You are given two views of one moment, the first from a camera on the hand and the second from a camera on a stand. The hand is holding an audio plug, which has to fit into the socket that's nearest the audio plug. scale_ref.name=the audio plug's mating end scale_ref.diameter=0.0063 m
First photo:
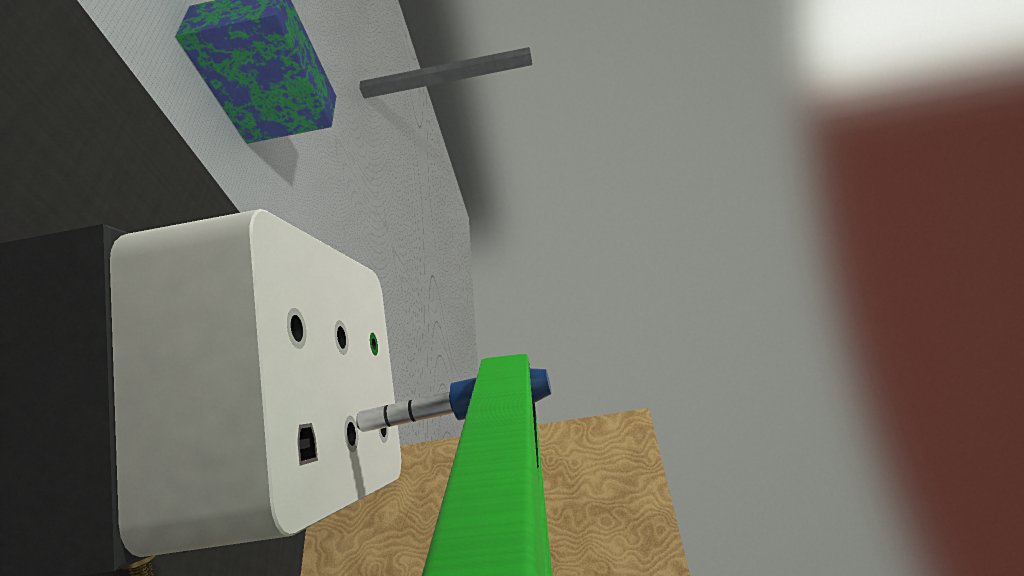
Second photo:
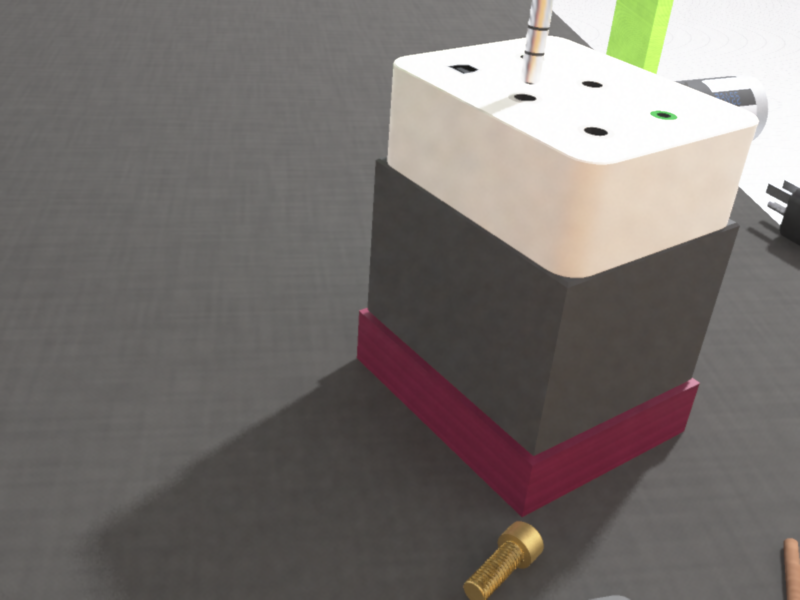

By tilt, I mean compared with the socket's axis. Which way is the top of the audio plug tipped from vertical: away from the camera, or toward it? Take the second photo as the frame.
away
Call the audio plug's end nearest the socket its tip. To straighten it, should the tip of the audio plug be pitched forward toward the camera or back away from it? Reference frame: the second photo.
The tip should be pitched back away from the camera.
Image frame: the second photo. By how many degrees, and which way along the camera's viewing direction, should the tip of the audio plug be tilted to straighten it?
3.8° away from the camera
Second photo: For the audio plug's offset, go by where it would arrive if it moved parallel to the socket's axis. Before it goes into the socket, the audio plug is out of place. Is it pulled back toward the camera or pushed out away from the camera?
Pushed out
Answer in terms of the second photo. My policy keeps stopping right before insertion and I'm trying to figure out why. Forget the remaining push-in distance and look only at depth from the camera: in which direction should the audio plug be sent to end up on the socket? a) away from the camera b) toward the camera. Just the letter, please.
b
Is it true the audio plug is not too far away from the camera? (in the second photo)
No
